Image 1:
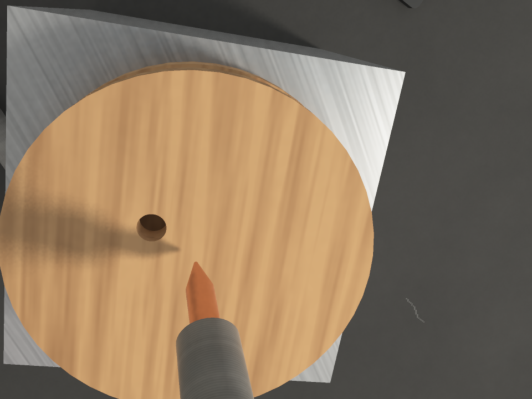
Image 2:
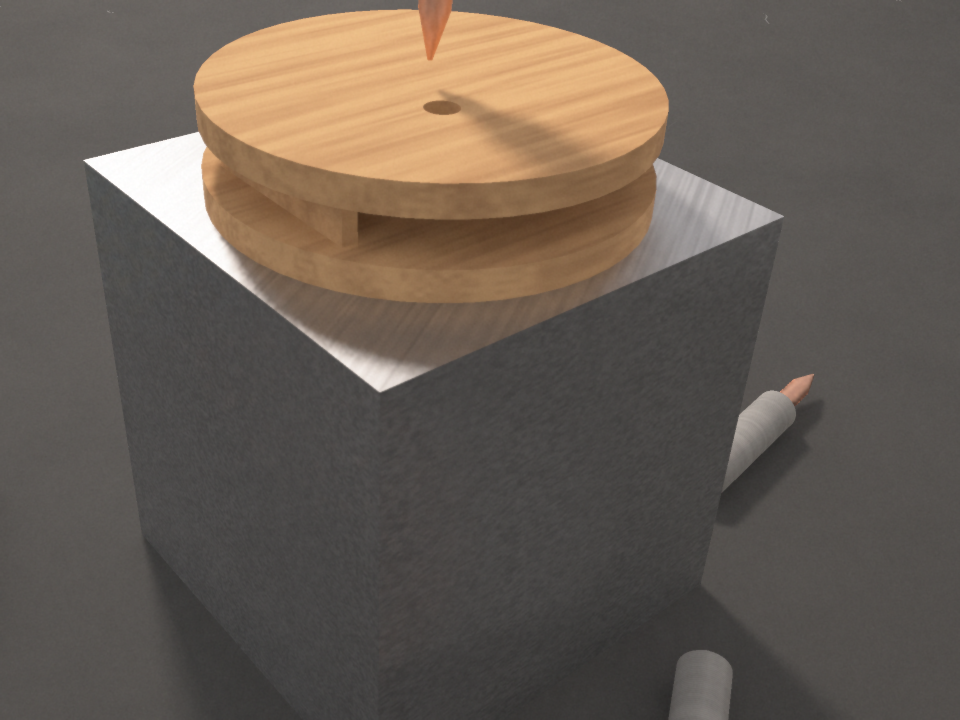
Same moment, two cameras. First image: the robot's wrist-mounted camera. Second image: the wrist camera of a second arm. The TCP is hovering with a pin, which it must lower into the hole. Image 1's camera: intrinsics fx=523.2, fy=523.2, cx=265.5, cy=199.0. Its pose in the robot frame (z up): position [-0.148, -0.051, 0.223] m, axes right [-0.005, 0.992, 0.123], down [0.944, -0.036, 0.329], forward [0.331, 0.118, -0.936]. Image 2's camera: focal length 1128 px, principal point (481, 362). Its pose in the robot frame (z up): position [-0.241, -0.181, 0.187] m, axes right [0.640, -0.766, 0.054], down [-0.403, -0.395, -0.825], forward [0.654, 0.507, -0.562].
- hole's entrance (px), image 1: (151, 227)
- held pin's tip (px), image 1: (195, 263)
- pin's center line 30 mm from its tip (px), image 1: (212, 372)
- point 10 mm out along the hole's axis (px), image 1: (147, 247)
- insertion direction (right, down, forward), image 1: [-0.12, -0.33, 0.94]
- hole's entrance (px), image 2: (442, 107)
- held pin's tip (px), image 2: (429, 60)
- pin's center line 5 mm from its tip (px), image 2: (432, 30)
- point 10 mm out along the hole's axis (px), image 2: (444, 49)
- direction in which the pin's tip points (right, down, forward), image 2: [-0.12, 0.92, 0.37]
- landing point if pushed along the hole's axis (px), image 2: (429, 82)
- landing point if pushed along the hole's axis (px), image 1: (195, 255)
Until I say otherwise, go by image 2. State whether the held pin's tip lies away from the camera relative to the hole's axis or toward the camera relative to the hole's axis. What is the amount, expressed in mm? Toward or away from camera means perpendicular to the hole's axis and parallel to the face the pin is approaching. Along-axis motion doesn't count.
away, 11.4 mm
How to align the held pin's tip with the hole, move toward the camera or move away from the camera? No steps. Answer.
toward
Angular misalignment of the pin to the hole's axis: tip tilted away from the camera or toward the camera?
toward
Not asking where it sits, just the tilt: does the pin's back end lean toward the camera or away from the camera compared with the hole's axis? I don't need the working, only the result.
away
